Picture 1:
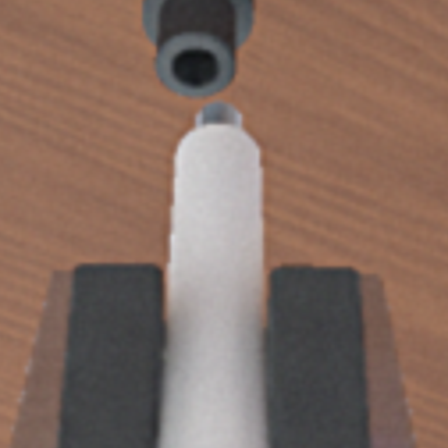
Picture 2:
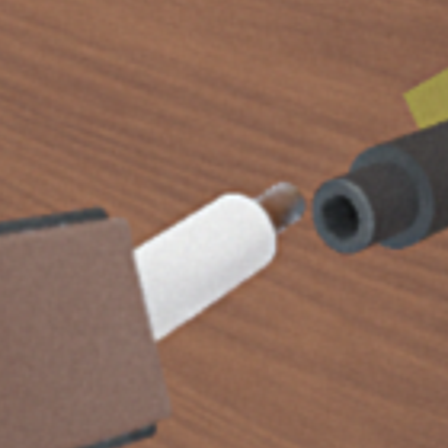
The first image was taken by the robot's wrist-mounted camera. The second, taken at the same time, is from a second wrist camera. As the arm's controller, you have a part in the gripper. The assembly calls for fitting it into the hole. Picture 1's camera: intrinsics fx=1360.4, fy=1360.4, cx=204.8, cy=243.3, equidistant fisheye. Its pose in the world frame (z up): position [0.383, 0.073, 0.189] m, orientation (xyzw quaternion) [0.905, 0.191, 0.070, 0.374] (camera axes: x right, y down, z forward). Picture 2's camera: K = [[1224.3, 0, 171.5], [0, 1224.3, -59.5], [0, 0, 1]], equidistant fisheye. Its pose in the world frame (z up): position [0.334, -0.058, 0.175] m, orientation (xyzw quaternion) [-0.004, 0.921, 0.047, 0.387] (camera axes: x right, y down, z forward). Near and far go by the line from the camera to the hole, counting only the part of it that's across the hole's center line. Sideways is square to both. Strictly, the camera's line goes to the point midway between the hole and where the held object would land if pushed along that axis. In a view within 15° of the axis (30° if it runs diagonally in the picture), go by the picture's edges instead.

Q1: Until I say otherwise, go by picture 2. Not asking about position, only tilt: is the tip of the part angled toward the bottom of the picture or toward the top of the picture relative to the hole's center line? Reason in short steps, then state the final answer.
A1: Tip at [289, 200]
20 mm back along its center line: [176, 275]
If it were straight, that would be at [164, 245]
The difference has a component of 32.1 px toward the bottom of the picture
At about 9.55 px/mm, that's 32.1 / 9.55 = 3.4 mm
Its tail end leans asin(3.4 / 20) = 10° that way, so its tip points toward the top of the picture
Answer: up
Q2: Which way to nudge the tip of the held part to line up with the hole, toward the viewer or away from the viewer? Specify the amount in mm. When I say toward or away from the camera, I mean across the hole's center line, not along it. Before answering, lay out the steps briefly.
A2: Picture 2: tip at [289, 200], hole at [339, 217]
Picture 1: tip at [218, 119], hole at [195, 68]
Let g be the gap along the axis, d the offset away from picture 2's camera, and s the offset downward in picture 2
s ≈ -3.9 mm
In picture 2 it looks 4.6 mm out along the axis: 0.66 g + 0.75 d + 0.02 s = 4.6
In picture 1 it looks 2.8 mm across the axis (right is positive): 1.0 d - 0.1 s = 2.8
Solving: g = 4.3 mm, d = 2.4 mm
Answer: toward, 2.4 mm
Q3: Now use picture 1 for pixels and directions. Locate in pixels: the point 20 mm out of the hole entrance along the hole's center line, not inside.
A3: [191, 188]
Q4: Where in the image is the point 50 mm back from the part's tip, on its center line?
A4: [214, 425]
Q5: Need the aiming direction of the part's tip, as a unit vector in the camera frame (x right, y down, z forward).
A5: [0.02, -0.57, 0.82]
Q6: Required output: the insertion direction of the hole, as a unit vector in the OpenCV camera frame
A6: [0.02, -0.70, 0.71]
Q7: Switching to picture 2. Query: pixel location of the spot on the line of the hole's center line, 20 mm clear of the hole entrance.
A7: [221, 264]
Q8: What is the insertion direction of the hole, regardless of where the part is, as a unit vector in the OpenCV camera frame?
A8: [0.71, -0.08, 0.70]
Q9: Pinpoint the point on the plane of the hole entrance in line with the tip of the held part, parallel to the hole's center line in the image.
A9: [313, 192]
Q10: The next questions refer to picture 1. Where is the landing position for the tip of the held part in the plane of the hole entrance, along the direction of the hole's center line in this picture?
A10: [219, 94]
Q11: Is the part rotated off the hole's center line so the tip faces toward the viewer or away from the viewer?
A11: away
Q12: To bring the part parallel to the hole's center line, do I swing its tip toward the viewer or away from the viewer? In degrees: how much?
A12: toward, 10°
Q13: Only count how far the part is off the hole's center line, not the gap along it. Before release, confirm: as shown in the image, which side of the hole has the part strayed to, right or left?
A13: Right
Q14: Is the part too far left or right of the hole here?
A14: right
